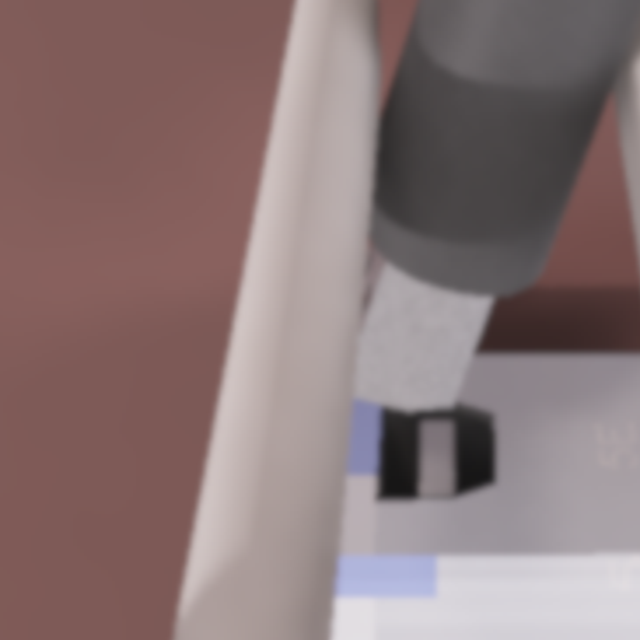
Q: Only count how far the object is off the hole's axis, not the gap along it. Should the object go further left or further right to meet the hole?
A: right
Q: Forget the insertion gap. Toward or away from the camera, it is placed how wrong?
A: Too much toward the camera
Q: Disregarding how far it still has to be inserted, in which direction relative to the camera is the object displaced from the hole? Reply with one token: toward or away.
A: toward
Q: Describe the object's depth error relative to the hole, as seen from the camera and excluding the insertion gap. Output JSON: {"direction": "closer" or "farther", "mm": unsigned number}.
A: {"direction": "closer", "mm": 2.4}
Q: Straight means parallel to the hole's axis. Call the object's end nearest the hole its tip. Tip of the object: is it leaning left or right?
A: Left.
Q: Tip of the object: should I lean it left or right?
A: Right.
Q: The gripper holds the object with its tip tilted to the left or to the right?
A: The tip is tilted to the left.
